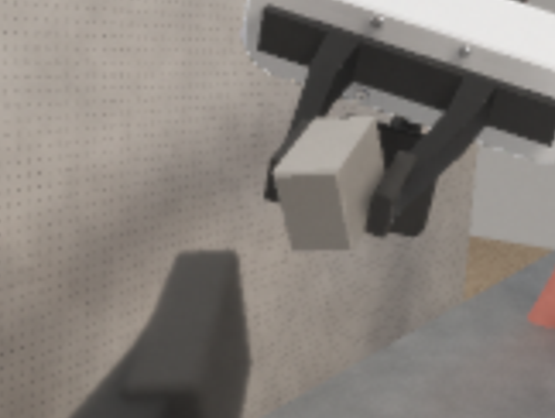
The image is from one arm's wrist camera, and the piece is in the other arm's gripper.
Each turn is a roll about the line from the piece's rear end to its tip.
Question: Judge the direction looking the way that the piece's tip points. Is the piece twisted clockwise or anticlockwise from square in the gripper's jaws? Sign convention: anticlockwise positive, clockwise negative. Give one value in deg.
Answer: -22
